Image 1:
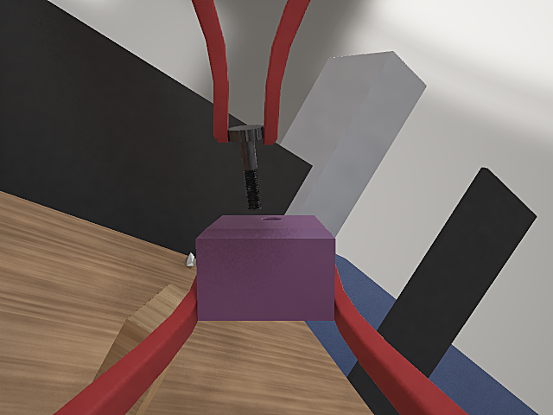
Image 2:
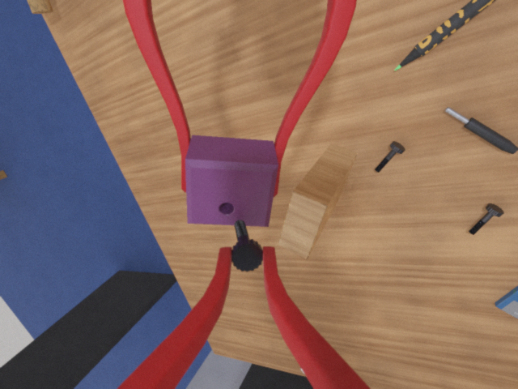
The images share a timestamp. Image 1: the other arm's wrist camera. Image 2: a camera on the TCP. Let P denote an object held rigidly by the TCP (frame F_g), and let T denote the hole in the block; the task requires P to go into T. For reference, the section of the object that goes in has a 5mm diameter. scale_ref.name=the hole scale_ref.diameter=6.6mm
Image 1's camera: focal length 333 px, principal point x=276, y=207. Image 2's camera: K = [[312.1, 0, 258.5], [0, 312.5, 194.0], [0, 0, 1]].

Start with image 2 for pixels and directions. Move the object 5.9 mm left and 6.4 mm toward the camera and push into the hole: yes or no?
No. Swing the object's rear end 5° left and 15° away from the camera, pivoting on its tip. Then make that move, and push it straight in.

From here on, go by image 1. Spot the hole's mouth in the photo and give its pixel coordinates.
x=271, y=218

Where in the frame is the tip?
x=254, y=208

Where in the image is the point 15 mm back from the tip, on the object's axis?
x=249, y=166

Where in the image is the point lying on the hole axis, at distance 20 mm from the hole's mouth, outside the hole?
x=271, y=158

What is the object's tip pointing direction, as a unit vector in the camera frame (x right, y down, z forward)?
[0.08, 0.93, 0.36]

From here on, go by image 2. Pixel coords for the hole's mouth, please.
x=226, y=209

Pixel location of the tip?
x=239, y=224

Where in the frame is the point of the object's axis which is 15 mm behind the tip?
x=243, y=240

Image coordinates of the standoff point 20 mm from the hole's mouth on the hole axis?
x=225, y=240

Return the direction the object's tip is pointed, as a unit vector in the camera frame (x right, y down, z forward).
[-0.16, -0.34, 0.93]

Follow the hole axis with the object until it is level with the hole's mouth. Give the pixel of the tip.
x=239, y=220

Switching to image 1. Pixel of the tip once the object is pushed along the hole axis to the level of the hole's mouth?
x=254, y=216
